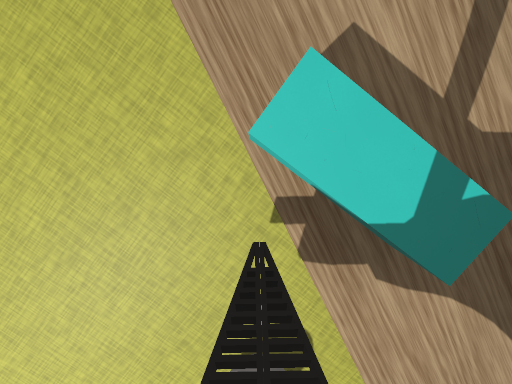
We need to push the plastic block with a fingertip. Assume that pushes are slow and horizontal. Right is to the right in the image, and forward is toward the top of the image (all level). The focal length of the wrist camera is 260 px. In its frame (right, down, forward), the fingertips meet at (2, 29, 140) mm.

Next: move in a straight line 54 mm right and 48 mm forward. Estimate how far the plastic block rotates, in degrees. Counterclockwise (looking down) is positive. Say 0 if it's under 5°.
-17

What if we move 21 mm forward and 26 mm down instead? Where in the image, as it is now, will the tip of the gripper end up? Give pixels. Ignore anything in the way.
(258, 199)

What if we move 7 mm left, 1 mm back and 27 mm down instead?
(247, 232)
